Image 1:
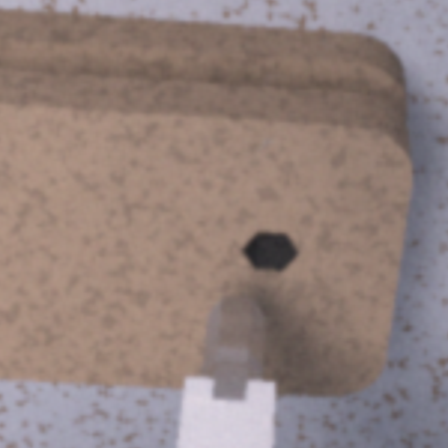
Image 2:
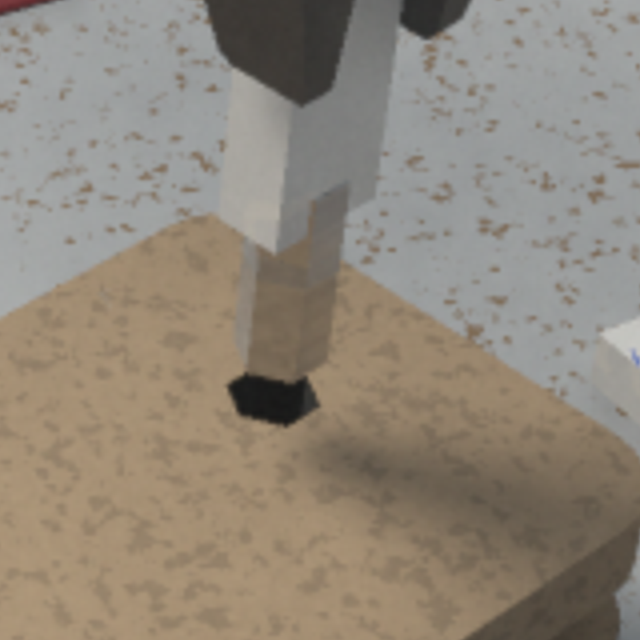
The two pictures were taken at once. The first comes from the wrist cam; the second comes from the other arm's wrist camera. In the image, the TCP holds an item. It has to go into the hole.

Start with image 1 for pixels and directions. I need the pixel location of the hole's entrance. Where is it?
(270, 251)

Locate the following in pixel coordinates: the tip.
(236, 313)

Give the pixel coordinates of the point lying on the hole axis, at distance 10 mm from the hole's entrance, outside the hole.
(267, 311)

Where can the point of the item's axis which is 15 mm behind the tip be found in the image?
(228, 413)

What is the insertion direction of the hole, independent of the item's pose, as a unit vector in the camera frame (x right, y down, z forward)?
[0.00, -0.63, 0.78]

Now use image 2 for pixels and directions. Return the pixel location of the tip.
(279, 353)

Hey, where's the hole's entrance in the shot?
(273, 395)

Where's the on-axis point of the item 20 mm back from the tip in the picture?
(307, 117)

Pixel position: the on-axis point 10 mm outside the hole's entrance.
(286, 286)

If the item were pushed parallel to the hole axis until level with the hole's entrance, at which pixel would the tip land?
(269, 437)

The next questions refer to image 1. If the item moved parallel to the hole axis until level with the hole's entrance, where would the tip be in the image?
(240, 268)

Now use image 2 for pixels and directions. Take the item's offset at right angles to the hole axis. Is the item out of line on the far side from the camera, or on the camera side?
On the camera side, 4.5 mm.

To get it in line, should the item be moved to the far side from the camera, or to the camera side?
To the far side from the camera, 4.5 mm.

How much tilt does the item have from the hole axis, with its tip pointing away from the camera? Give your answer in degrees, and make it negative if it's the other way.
0

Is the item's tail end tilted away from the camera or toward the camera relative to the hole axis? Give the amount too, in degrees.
0°
